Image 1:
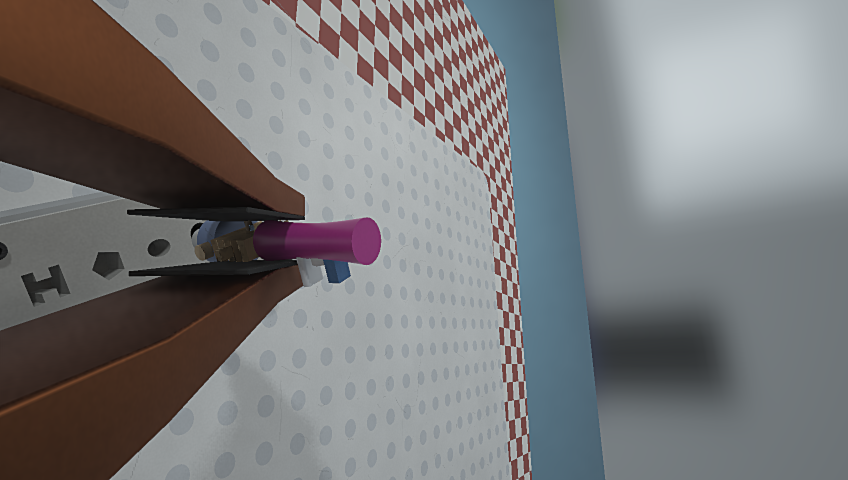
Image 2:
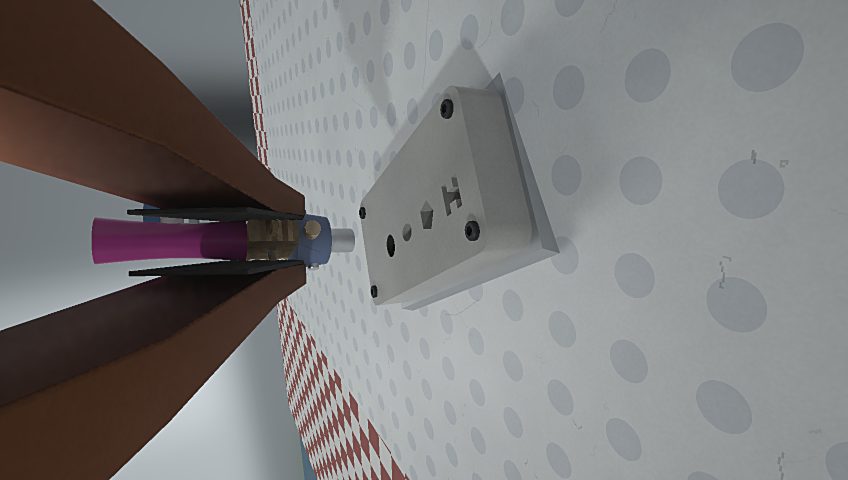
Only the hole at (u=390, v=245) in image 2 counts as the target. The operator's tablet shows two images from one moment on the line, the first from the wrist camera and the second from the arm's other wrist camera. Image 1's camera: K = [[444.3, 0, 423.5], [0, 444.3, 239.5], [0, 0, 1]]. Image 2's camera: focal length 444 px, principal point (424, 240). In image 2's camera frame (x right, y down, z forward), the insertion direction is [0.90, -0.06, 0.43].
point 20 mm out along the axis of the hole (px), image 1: (241, 230)
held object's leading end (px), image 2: (351, 240)
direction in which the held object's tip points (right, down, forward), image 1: [-0.86, 0.00, 0.50]
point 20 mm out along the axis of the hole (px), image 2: (333, 249)
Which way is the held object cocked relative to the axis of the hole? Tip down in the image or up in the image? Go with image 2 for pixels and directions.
down
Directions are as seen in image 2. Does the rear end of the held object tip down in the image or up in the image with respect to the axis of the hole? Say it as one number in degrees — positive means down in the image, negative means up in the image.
-3.1
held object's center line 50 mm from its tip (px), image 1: (325, 240)
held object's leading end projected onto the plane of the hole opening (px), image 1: (166, 242)
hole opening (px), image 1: (201, 234)
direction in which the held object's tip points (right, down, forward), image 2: [0.88, 0.00, 0.48]
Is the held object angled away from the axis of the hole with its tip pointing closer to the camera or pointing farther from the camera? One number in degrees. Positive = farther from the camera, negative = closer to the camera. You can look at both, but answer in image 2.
3.1
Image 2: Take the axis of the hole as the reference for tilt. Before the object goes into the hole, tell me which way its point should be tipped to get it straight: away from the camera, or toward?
Toward
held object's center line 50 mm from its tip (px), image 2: (159, 240)
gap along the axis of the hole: 17.4 mm
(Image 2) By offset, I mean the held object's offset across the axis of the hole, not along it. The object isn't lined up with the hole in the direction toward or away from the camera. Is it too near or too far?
Too near
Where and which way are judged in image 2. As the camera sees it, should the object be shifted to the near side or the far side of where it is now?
the far side
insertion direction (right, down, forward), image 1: [-0.89, 0.05, 0.46]
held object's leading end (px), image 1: (202, 240)
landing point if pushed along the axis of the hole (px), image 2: (404, 237)
